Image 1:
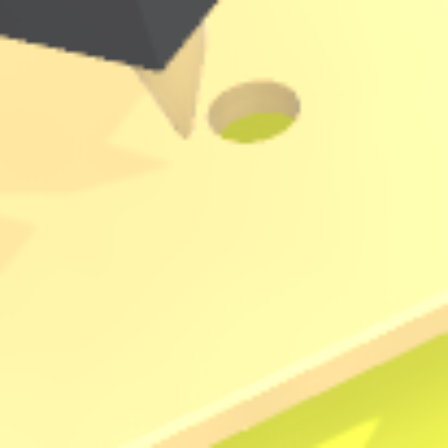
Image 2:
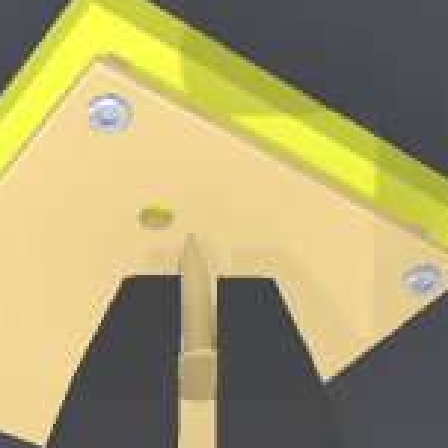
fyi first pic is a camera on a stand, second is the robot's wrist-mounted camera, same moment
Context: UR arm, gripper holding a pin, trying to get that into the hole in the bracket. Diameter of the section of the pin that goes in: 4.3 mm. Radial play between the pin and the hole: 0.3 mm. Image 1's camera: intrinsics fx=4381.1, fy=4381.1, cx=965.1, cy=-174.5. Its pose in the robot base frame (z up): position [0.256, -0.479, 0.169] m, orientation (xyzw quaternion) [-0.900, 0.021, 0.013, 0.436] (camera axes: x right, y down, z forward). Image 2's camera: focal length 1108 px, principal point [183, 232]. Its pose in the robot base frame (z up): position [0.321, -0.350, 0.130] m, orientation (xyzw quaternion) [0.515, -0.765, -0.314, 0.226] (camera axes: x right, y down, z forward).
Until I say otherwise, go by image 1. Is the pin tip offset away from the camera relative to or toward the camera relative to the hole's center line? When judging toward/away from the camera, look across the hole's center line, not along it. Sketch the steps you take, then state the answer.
Image 1: tip at [185, 134], hole at [253, 111]
Image 2: tip at [189, 234], hole at [156, 218]
Let g be the gap along the axis, d the offset away from image 1's camera, and s the offset to the right in image 1
s ≈ -3.6 mm
In image 1 it looks -0.5 mm out along the axis: 0.76 g + 0.65 d + 0.01 s = -0.5
In image 2 it looks 4.7 mm across the axis (right is positive): -0.81 d - 0.58 s = 4.7
Solving: g = 2.1 mm, d = -3.2 mm
Answer: Toward
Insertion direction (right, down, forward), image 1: [0.04, 0.78, 0.62]
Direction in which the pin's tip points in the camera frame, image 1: [0.04, 0.76, 0.65]
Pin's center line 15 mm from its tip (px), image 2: [196, 313]
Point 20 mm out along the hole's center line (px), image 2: [157, 325]
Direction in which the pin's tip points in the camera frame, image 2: [-0.06, -0.70, 0.71]
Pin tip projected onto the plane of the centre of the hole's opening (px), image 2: [189, 223]
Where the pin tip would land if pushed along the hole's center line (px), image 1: [192, 165]
